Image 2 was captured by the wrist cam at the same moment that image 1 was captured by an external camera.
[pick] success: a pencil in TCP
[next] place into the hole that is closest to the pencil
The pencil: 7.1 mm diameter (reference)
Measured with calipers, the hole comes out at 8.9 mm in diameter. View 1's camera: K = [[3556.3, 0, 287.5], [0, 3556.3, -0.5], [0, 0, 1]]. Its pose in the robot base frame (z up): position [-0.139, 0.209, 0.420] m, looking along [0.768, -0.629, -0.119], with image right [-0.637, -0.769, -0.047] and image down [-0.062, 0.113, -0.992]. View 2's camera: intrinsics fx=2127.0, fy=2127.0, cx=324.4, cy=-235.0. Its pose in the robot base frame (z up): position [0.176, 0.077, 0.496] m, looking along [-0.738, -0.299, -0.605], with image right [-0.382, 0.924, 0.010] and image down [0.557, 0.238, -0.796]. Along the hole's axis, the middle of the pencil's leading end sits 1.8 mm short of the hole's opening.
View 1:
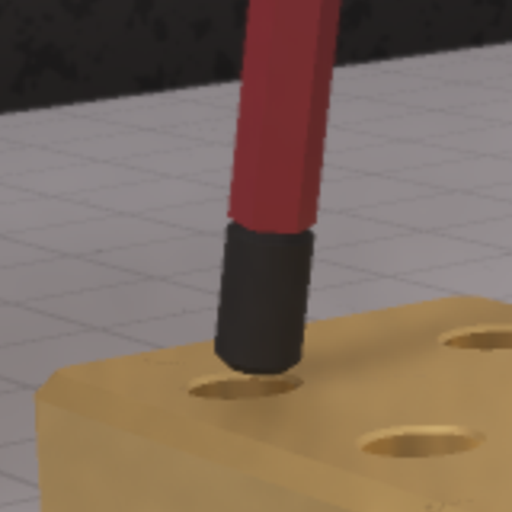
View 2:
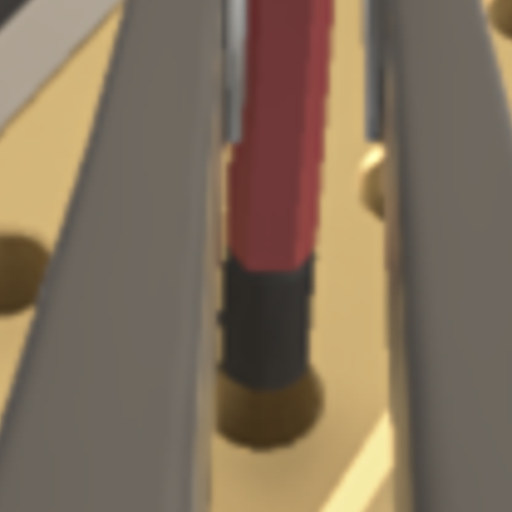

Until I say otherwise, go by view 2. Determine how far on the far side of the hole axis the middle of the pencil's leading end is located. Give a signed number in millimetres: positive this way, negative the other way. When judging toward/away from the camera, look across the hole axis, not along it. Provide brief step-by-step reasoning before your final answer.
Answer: View 2: leading end at (262, 369), hole at (262, 397)
View 1: leading end at (256, 364), hole at (242, 384)
Let g be the gap along the axis, d the offset away from view 2's camera, and s the offset to the right in view 2
s ≈ 0.1 mm
In view 2 it looks 2.2 mm out along the axis: 0.59 g + 0.81 d = 2.2
In view 1 it looks 1.6 mm out along the axis: 0.97 g - 0.1 d - 0.2 s = 1.6
Solving: g = 1.8 mm, d = 1.4 mm
Final answer: +1.4
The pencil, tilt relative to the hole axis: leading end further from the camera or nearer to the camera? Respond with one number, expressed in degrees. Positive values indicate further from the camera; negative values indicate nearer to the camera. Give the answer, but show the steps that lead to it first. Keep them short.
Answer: If it were straight, the pencil would be seen about 37° from end-on
It's seen about 48° from end-on
Its rear end leans 48 - 37 = 11° further from the camera, so its leading end points nearer to the camera
Final answer: -11
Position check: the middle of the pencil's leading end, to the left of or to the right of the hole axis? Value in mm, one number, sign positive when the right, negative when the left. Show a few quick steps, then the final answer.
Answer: Leading end at (262, 369), hole at (262, 397)
Gap along the axis ≈ 1.8 mm
Pushed straight in, it lands at (263, 383)
Its miss has a component of 0.8 px to the right
Scale that way ≈ 12.7 px/mm
Offset = 0.8 / 12.7 = 0.1 mm
Final answer: +0.1
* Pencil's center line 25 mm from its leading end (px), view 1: (287, 68)
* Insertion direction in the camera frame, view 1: [0.05, 0.99, 0.12]
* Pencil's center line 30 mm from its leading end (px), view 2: (282, 48)
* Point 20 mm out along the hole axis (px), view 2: (260, 228)
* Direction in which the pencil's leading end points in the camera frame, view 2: [-0.06, 0.90, 0.44]
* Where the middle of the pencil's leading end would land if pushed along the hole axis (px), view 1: (257, 386)
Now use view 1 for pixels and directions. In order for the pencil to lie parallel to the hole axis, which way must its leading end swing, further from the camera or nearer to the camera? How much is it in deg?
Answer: Nearer, 8°
